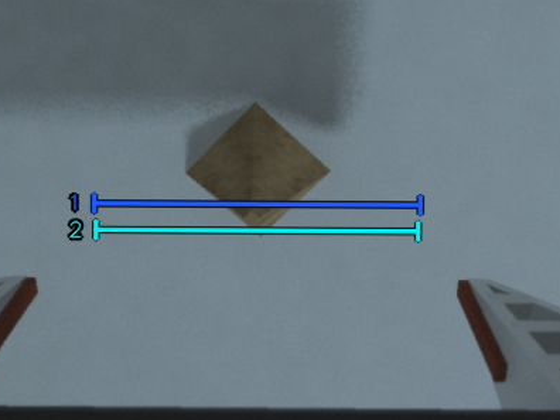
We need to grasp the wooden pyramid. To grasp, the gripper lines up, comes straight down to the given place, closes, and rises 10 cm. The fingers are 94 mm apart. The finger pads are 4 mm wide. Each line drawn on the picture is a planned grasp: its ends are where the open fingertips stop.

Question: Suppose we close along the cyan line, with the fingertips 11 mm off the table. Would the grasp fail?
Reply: Yes.
